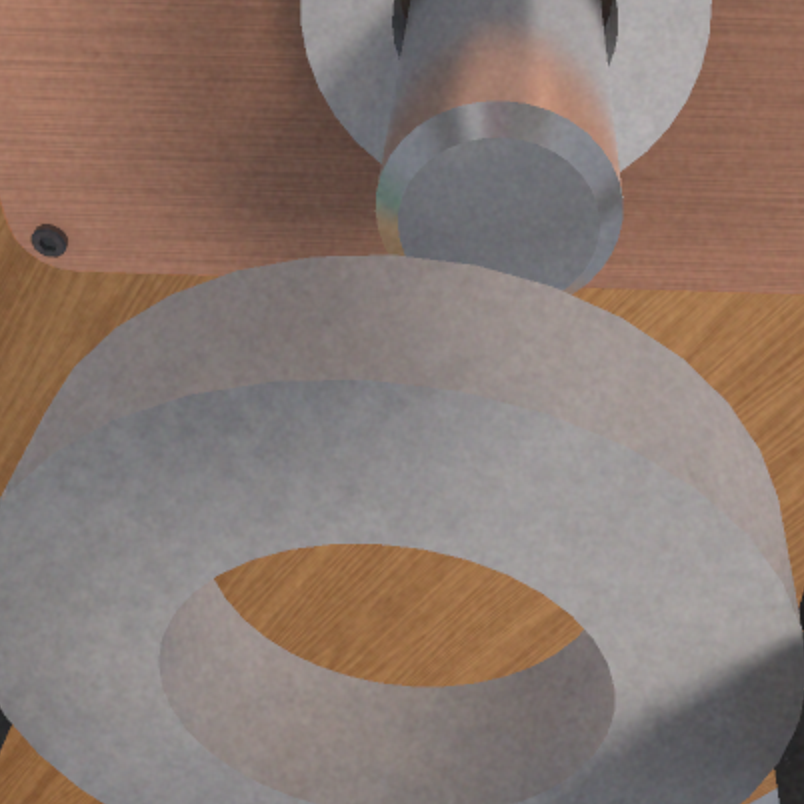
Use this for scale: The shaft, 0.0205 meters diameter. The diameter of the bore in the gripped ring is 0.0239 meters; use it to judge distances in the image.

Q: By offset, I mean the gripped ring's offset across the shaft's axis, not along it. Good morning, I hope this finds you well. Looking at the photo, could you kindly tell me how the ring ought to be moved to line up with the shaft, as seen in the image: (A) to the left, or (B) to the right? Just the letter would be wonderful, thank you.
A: B
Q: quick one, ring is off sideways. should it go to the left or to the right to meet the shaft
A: to the right
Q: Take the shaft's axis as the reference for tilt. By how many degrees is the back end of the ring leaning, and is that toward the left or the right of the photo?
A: 2°, toward the left.
